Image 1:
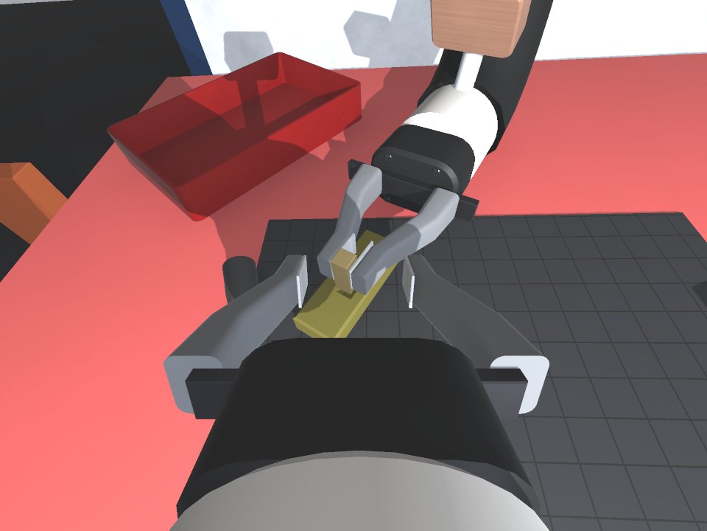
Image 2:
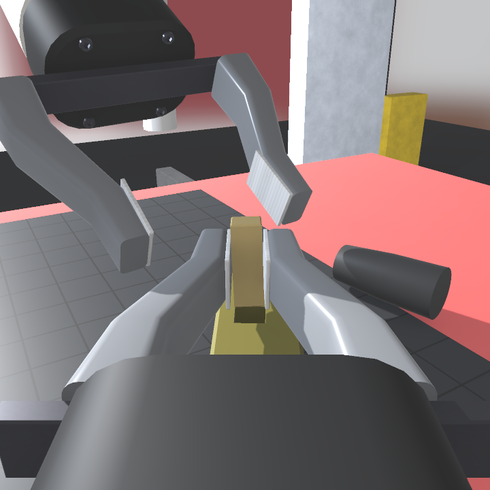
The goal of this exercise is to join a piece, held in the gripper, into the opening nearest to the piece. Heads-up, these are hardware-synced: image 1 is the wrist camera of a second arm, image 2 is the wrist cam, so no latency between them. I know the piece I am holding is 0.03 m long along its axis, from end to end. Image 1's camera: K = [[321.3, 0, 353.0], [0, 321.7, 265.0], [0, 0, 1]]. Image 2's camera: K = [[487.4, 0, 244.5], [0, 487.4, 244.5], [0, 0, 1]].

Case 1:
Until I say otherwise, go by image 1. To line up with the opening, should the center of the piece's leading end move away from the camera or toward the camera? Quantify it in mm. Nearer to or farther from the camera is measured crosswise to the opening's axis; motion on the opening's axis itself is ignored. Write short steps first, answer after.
Image 1: lower end at (347, 284), opening at (348, 288)
Image 2: lower end at (249, 300), opening at (250, 314)
Let g be the gap along the axis, d the offset away from image 1's camera, and s the offset to the right in image 1
s ≈ 0.1 mm
In image 1 it looks 2.7 mm out along the axis: 0.54 g + 0.84 d = 2.7
In image 2 it looks 4.8 mm out along the axis: 0.85 g - 0.41 d - 0.33 s = 4.8
Solving: g = 5.5 mm, d = -0.3 mm
Answer: away, 0.3 mm

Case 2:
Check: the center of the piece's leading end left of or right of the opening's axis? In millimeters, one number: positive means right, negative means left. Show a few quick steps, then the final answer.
Lower end at (347, 284), opening at (348, 288)
Gap along the axis ≈ 5.6 mm
Pushed straight in, it lands at (348, 289)
Its miss has a component of 0.1 px right
Scale that way ≈ 1.6 px/mm
Offset = 0.1 / 1.6 = 0.1 mm
Answer: +0.1

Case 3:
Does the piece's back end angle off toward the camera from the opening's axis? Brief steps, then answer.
Lower end at (347, 284)
20 mm back along its center line: (344, 267)
If it were straight, that would be at (345, 265)
The difference has a component of 2.2 px toward the camera
At about 1.43 px/mm, that's 2.2 / 1.43 = 1.5 mm
Its back end leans asin(1.5 / 20) = 4° that way, so its lower end points away from the camera
Answer: yes
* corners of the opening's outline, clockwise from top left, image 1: (345, 278), (360, 286), (350, 299), (335, 291)
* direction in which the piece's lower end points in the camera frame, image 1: [0.06, 0.53, 0.85]
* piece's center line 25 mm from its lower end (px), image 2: (246, 233)
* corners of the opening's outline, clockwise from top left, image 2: (235, 306), (265, 306), (265, 323), (233, 323)
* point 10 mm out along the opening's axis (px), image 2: (249, 290)
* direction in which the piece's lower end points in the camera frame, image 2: [0.04, 0.94, 0.34]
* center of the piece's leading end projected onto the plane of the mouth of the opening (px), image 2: (249, 314)
